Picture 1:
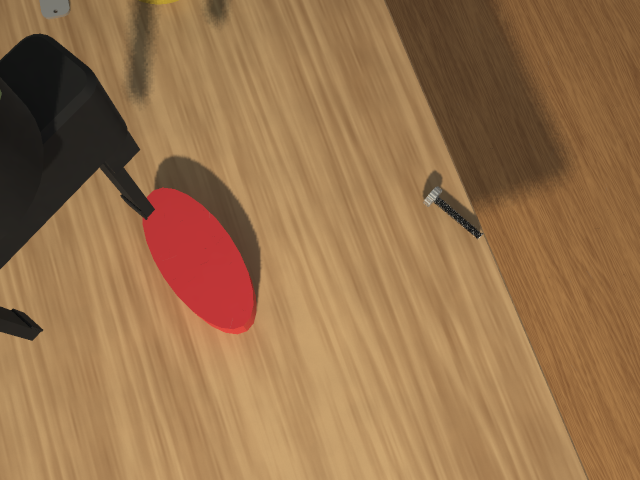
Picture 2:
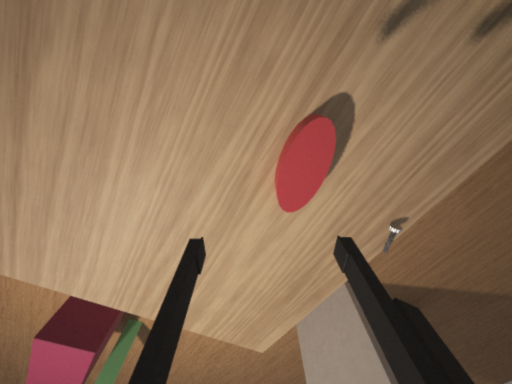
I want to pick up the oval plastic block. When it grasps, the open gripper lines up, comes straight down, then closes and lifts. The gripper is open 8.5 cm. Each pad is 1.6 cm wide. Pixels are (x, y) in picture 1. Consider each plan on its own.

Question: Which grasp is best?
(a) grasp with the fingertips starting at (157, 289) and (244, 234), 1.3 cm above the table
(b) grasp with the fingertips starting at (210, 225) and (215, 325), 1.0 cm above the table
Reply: (a)

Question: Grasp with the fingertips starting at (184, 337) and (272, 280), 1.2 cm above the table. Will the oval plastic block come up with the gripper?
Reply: Yes

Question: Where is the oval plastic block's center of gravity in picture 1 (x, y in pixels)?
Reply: (200, 261)

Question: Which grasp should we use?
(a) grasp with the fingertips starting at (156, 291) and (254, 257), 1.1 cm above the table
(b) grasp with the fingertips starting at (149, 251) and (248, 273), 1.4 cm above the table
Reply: (a)

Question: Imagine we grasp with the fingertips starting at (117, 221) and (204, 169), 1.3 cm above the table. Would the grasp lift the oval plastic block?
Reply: No.

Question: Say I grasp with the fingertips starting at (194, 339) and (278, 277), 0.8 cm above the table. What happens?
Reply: It's held firmly, and lifts cleanly.
